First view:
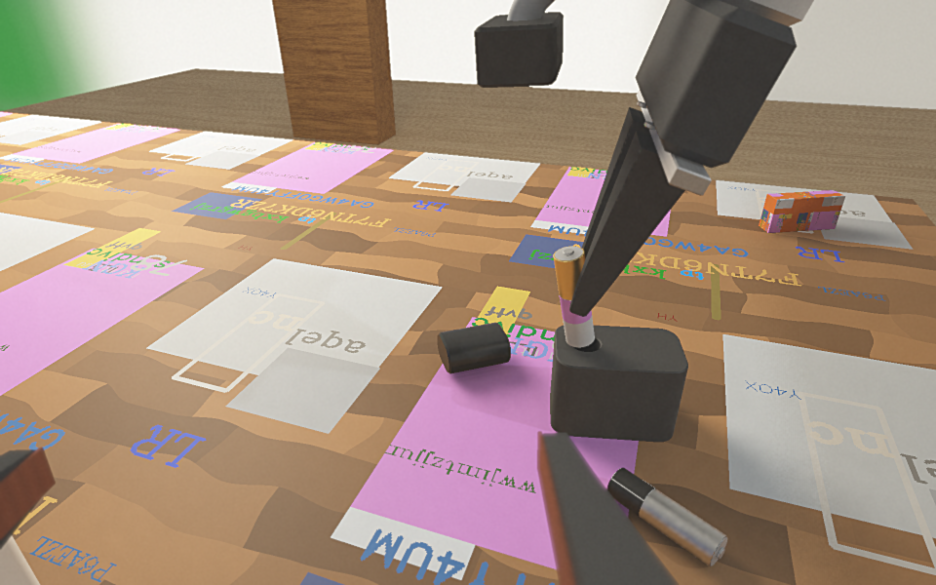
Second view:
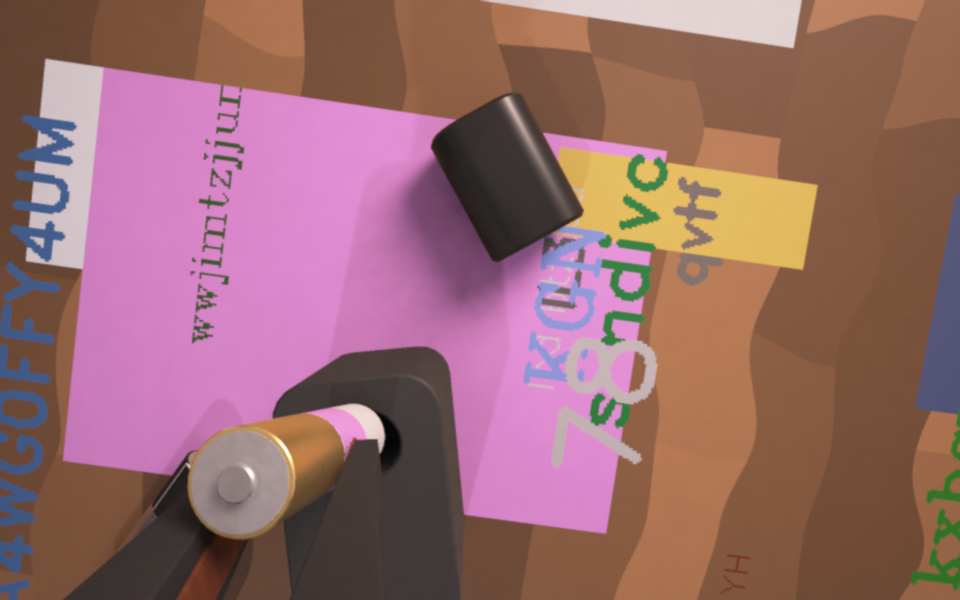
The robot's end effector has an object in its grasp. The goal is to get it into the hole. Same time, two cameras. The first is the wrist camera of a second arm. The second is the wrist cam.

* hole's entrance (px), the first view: (585, 342)
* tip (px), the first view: (580, 339)
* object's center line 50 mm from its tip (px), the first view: (568, 253)
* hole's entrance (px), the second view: (366, 445)
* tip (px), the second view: (352, 436)
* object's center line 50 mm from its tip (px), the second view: (239, 482)
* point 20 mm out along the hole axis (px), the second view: (346, 479)
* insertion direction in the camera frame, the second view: [-0.01, -0.06, 1.00]
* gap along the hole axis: 3.5 mm
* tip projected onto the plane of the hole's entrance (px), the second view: (356, 432)
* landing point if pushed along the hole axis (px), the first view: (579, 344)

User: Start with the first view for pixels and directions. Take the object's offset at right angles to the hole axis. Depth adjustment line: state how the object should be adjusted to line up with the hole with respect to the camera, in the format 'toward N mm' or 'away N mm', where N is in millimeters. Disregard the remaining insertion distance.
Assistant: away 2.5 mm

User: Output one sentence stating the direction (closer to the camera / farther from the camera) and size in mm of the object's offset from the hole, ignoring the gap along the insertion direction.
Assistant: The object is 2.5 mm closer to the camera.

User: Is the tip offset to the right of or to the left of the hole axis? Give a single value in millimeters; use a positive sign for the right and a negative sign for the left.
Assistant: -2.9

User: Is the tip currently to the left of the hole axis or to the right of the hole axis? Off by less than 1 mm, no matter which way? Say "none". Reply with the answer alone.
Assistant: left

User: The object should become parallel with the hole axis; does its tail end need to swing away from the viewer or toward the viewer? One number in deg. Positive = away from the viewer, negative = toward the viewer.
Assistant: +4

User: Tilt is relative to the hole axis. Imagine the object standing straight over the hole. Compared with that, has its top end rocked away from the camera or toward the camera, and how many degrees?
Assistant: Toward the camera, 4 degrees.

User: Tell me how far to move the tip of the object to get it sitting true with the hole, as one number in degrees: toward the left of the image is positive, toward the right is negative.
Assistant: 11°
